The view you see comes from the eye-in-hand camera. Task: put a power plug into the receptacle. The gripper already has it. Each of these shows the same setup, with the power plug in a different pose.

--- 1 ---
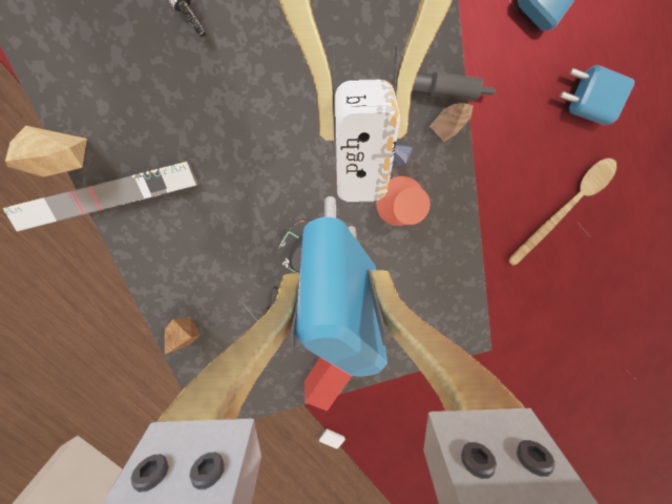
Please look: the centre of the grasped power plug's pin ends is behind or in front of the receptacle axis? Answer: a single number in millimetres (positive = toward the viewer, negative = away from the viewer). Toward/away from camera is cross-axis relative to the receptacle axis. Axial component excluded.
-11.7
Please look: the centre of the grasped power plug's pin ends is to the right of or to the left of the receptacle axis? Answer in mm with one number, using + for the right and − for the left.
-10.8
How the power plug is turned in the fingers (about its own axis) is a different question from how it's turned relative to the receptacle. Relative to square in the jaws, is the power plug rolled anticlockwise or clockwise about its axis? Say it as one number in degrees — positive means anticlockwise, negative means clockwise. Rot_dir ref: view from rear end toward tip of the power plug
26.8
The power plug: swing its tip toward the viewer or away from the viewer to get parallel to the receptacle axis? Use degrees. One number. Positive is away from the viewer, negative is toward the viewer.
-6.4

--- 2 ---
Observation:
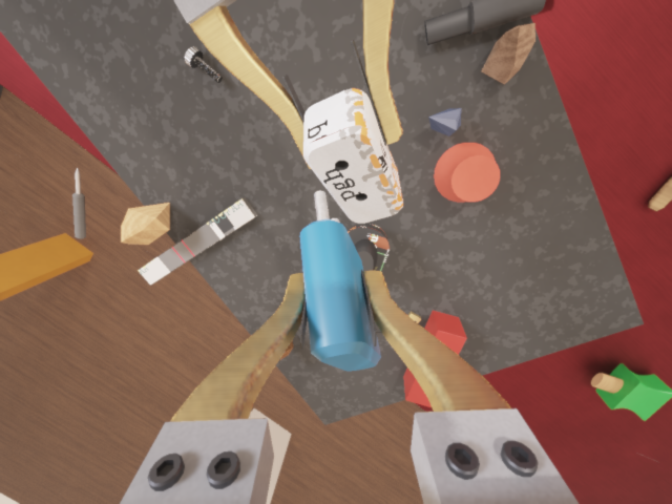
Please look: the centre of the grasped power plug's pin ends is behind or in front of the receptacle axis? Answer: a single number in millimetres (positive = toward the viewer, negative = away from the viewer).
-13.6
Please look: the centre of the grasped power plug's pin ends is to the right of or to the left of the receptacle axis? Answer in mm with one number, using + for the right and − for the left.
-10.1
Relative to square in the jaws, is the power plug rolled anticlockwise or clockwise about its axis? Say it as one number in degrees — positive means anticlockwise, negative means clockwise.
15.5
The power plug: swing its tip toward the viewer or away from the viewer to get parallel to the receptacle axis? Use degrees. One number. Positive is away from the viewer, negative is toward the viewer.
-1.1

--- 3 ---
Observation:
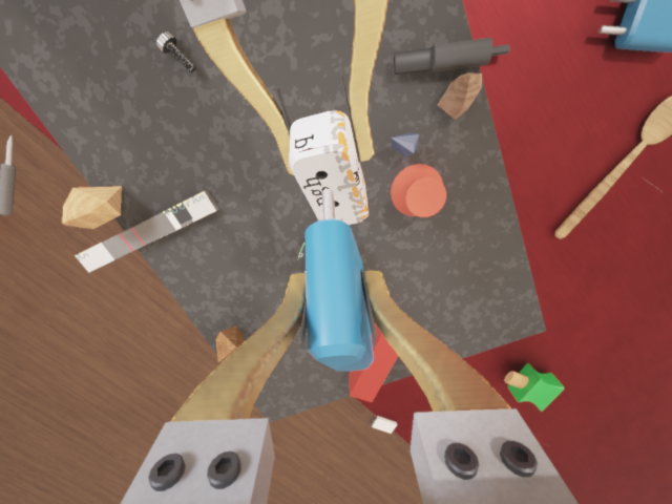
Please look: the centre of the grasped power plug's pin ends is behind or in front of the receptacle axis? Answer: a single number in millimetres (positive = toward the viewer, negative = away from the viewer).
-0.8
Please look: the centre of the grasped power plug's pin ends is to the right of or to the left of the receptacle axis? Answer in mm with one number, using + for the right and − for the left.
1.7
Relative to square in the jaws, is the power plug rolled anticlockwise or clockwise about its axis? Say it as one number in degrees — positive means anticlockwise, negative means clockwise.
11.6
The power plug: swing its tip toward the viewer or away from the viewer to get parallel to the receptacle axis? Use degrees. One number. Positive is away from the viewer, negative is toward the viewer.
-0.2

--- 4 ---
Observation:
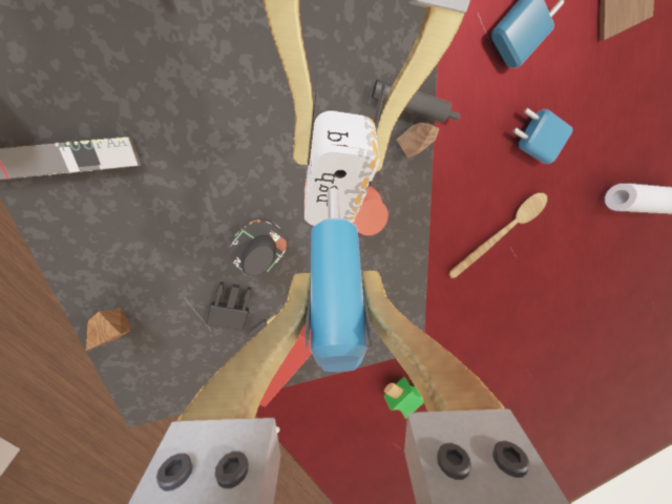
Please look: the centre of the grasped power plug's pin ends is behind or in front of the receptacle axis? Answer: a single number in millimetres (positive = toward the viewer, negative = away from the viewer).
-1.8
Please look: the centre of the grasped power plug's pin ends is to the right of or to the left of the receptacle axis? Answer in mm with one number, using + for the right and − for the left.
-1.1
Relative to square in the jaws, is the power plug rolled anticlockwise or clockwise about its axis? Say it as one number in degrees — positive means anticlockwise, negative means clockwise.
0.0
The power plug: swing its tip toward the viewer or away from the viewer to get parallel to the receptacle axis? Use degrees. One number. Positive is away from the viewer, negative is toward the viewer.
0.1

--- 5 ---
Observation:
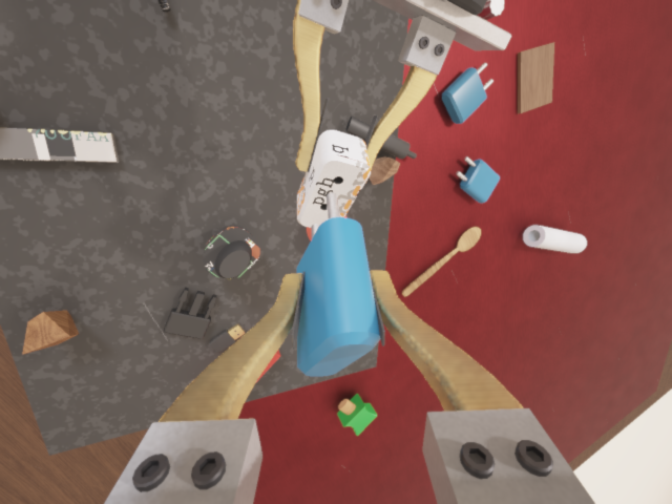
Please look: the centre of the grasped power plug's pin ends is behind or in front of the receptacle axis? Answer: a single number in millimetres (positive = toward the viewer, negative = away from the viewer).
12.2
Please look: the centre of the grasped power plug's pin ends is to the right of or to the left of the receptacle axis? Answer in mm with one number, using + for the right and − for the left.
-4.1
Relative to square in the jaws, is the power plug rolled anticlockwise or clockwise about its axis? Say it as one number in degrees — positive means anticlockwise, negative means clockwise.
-23.0
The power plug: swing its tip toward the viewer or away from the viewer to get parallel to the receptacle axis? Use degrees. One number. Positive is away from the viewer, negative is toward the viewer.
-0.7

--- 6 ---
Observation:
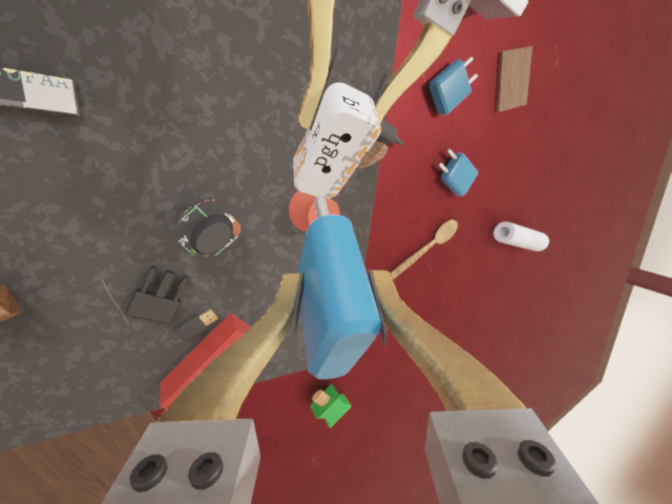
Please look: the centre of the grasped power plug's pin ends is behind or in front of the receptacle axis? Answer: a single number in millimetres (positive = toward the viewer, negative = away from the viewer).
-6.6
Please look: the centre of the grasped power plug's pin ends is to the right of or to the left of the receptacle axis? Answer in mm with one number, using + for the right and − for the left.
-12.2
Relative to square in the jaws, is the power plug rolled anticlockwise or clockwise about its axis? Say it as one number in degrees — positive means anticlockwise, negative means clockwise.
-15.8
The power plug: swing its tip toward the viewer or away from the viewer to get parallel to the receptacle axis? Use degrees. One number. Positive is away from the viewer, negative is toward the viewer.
-5.3

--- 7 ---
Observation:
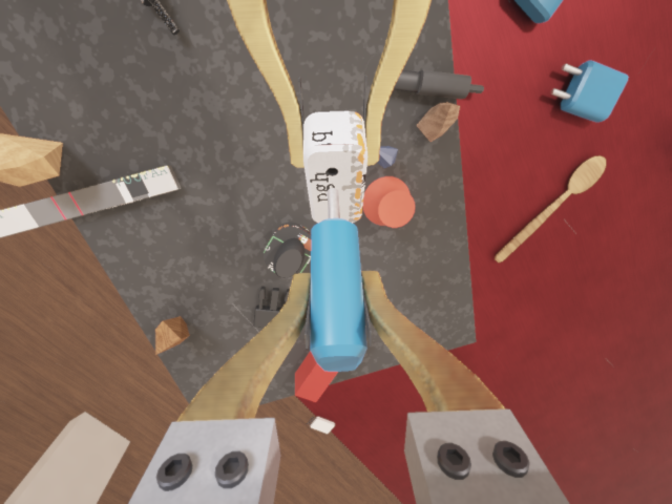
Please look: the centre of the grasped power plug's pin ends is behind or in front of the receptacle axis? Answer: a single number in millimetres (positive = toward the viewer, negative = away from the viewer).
0.0
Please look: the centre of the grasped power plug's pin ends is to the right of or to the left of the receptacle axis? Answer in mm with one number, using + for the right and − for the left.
0.0
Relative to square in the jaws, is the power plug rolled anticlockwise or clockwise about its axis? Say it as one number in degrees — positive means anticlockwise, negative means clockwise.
0.0
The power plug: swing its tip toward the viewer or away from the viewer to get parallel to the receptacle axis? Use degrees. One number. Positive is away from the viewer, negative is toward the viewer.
0.0

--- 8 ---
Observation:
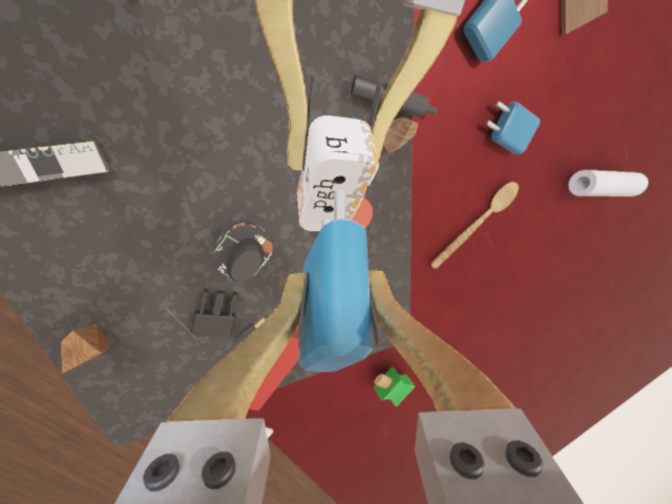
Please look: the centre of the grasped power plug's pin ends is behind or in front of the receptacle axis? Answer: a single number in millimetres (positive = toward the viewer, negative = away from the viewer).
-2.5
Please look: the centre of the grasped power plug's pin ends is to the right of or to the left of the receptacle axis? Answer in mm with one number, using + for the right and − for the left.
-1.0
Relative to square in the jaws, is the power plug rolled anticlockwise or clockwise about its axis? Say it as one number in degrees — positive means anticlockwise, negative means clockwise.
-18.0
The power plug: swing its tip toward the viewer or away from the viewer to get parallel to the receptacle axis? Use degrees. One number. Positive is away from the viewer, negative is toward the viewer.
-2.6
